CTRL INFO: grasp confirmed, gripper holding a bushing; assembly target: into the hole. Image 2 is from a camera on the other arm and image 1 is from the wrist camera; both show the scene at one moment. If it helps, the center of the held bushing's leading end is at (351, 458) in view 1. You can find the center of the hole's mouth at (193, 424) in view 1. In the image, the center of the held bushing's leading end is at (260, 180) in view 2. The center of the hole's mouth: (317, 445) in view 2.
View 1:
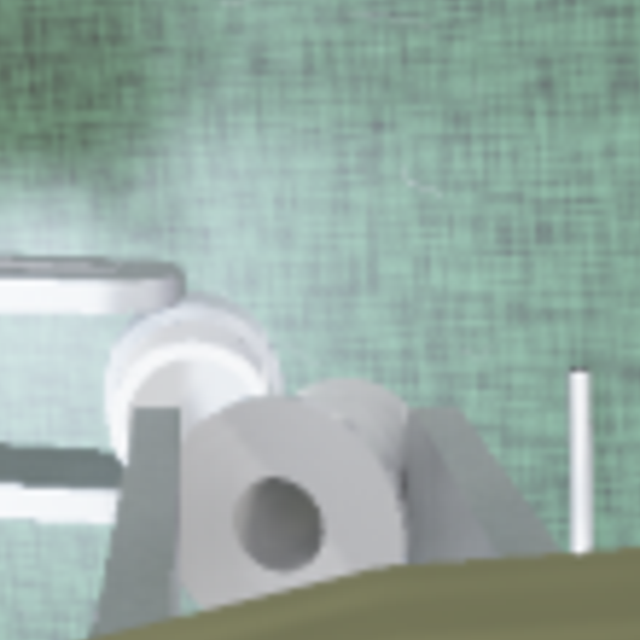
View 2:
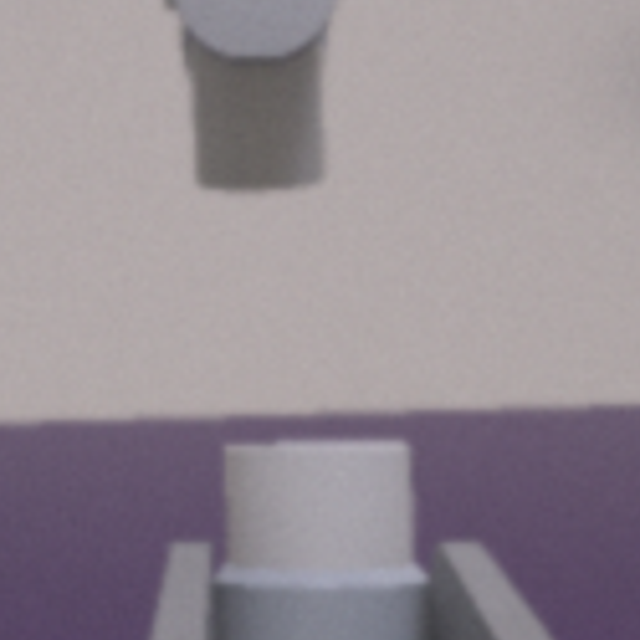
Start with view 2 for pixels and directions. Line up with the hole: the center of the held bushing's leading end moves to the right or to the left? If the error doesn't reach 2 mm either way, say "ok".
right

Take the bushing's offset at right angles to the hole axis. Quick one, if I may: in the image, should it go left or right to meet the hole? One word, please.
right

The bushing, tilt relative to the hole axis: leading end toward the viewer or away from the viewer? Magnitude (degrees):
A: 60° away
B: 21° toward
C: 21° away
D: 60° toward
C

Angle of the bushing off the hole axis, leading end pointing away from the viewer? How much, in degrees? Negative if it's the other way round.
21

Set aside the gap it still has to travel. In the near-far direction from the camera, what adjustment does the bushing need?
Move it nearer the camera.
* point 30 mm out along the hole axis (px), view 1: (193, 510)
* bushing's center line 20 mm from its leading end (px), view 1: (285, 518)
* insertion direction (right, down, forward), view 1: [0.08, -0.04, 1.00]
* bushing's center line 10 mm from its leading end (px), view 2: (256, 93)
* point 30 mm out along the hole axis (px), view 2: (310, 154)
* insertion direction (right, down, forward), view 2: [0.01, 0.99, -0.16]
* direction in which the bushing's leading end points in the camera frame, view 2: [0.05, 0.98, 0.20]
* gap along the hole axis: 30 mm
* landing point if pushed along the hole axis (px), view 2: (265, 447)
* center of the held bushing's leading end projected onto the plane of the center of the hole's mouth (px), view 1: (324, 379)
